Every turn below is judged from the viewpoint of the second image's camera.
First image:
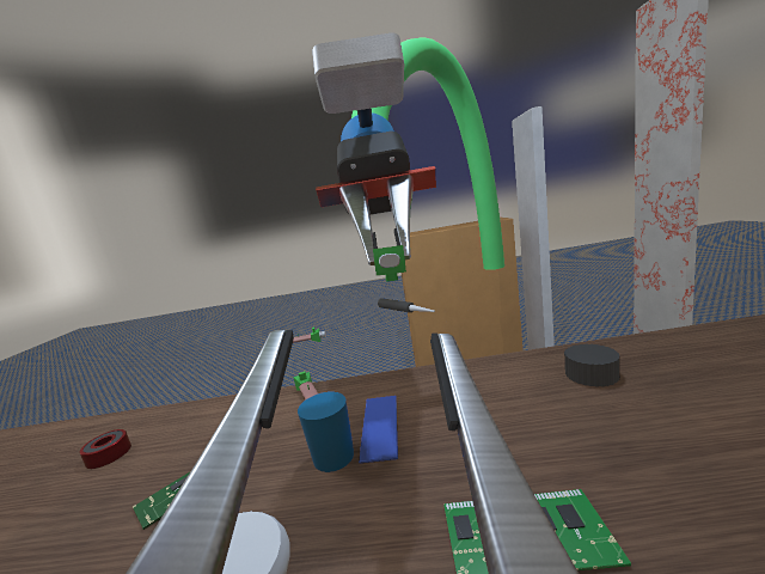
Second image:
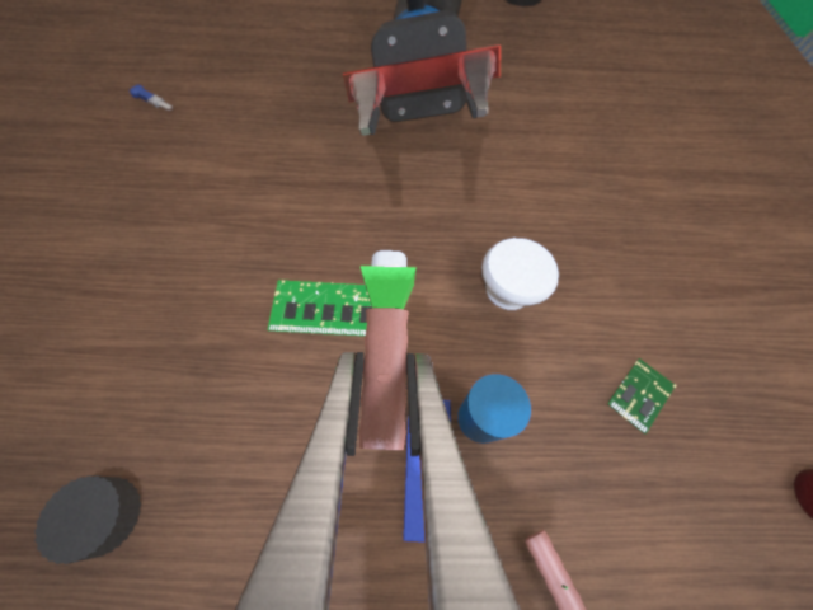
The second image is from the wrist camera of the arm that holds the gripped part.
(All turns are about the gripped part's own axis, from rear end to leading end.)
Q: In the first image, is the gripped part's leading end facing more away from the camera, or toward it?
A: Toward
